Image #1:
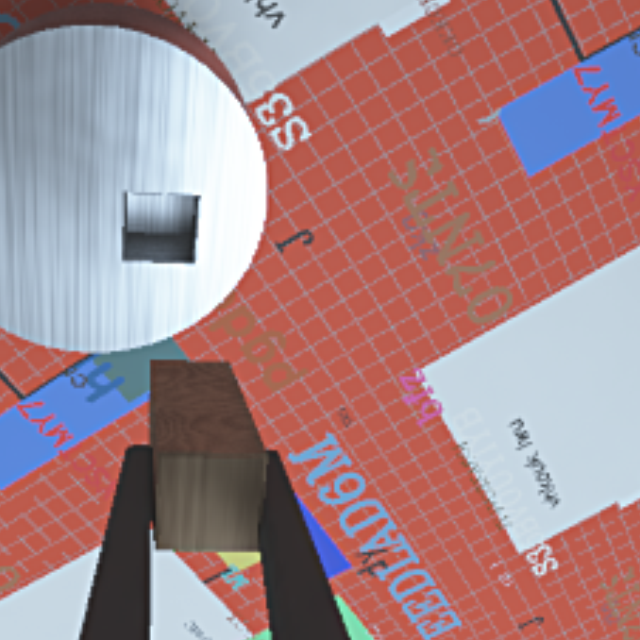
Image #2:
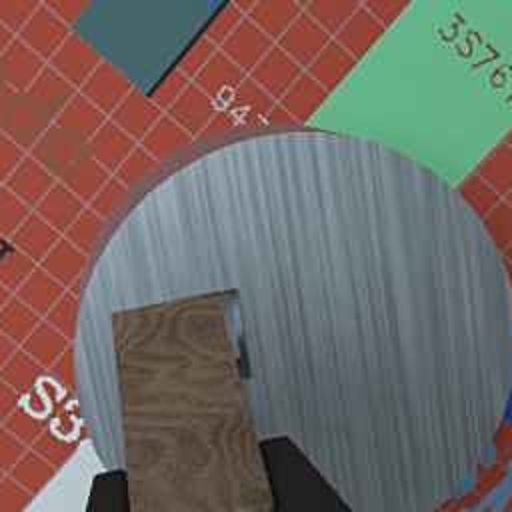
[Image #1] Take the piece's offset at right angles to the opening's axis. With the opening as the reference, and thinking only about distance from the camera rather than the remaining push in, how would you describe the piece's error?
Further from the camera than the target
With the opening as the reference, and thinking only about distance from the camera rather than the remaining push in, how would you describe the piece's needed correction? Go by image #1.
Closer to the camera
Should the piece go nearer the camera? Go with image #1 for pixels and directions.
Yes
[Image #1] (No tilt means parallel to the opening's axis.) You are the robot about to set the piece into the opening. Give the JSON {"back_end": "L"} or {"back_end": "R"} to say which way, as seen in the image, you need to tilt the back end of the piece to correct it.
{"back_end": "L"}
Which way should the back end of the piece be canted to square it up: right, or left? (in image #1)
It should be canted left.
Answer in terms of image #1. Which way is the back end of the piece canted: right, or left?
It's canted right.
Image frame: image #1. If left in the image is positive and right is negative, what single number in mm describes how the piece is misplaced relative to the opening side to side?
-6.4 mm
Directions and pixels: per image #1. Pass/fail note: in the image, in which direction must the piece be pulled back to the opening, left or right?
Left
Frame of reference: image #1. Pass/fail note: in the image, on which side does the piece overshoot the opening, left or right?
Right
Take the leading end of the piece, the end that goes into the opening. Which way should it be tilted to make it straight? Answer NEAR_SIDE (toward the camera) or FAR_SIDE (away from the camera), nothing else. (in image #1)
NEAR_SIDE
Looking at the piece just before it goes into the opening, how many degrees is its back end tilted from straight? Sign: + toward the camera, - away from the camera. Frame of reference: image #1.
+16°
